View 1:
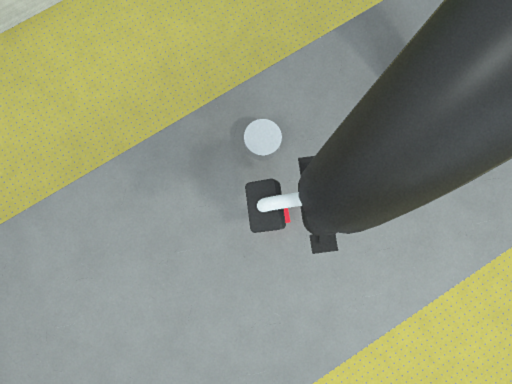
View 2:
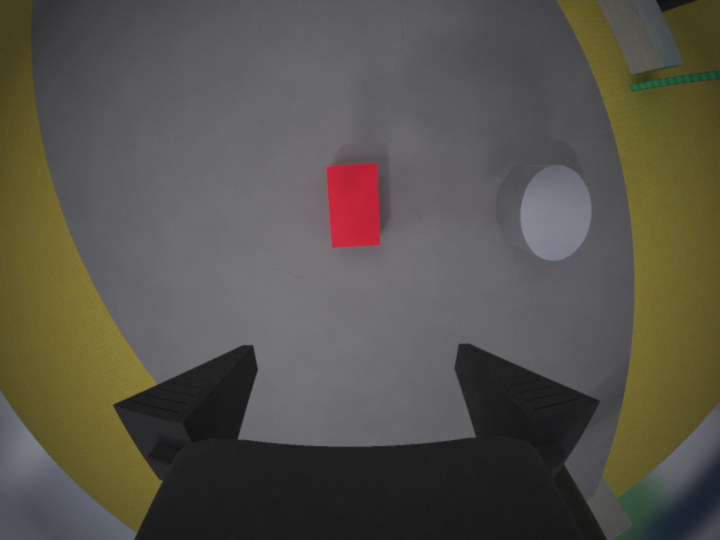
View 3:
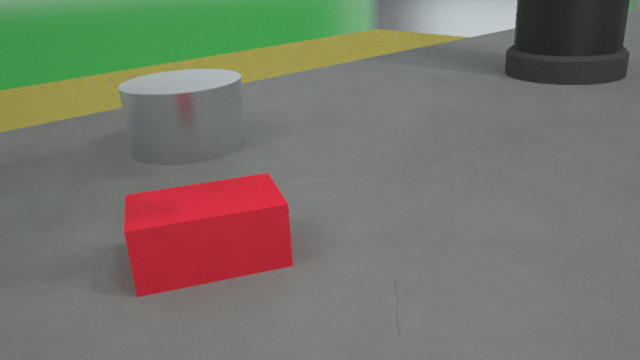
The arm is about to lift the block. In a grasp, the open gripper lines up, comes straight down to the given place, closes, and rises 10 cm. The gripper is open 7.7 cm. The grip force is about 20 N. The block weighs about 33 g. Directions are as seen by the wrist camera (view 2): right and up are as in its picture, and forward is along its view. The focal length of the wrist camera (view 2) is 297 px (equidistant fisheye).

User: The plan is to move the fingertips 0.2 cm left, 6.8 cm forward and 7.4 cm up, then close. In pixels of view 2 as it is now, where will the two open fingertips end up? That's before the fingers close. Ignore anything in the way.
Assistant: (291, 203) and (418, 203)

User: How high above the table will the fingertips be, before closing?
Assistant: 2.7 cm

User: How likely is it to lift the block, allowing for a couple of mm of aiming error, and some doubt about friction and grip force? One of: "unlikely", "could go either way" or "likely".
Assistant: unlikely
